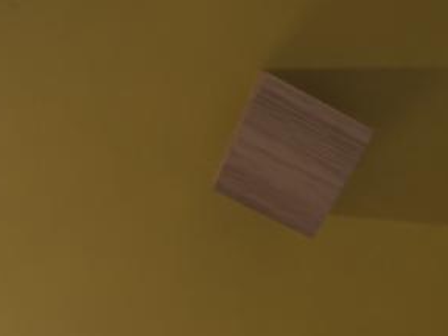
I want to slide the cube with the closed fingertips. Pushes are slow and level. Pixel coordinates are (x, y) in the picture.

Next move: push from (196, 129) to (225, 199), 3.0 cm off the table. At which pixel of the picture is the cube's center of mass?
(285, 152)

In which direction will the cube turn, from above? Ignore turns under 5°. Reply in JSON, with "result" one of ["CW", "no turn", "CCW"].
{"result": "CCW"}
